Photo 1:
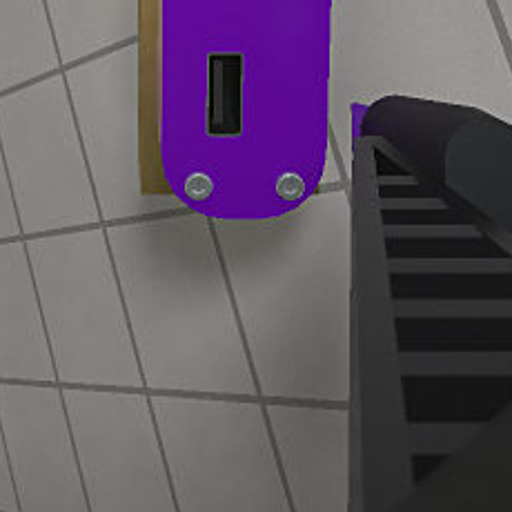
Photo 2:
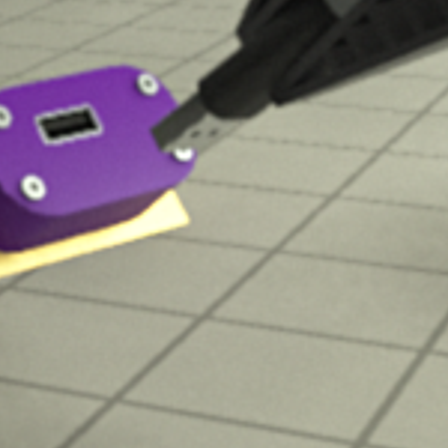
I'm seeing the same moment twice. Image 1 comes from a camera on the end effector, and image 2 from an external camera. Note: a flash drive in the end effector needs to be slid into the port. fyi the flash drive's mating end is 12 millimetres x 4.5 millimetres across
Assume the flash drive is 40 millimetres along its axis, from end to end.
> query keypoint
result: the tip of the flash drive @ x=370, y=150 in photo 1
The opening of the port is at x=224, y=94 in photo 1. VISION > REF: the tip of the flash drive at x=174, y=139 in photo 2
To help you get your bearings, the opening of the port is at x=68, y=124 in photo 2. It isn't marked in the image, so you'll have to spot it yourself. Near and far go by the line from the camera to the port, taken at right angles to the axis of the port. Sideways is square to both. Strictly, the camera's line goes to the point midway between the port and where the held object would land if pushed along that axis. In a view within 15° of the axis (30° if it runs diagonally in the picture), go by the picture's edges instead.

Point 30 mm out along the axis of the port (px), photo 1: x=255, y=171
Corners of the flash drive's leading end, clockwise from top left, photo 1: x=350, y=101, x=386, y=101, x=389, y=200, x=353, y=200
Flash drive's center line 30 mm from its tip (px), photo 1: x=450, y=184
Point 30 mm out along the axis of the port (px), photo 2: x=155, y=37
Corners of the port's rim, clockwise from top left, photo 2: x=36, y=118, x=89, y=107, x=100, y=130, x=47, y=142
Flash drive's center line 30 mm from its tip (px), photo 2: x=304, y=38
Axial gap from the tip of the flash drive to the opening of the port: 22.9 mm
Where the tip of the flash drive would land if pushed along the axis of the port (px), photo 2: x=105, y=202
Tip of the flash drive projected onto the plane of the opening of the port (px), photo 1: x=327, y=95
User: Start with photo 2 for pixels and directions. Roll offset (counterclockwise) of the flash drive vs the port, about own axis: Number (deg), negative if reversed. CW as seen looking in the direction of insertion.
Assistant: 0
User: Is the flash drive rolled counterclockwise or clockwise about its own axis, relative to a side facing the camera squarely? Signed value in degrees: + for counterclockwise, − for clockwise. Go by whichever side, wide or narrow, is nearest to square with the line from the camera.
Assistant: -18
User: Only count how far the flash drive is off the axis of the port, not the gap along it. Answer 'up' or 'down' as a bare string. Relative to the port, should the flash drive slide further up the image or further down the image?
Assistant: up
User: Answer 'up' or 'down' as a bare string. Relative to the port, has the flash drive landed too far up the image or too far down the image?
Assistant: down
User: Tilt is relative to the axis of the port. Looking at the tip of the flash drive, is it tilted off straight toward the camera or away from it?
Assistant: Toward
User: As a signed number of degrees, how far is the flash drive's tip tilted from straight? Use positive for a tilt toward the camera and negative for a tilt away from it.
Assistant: +14°
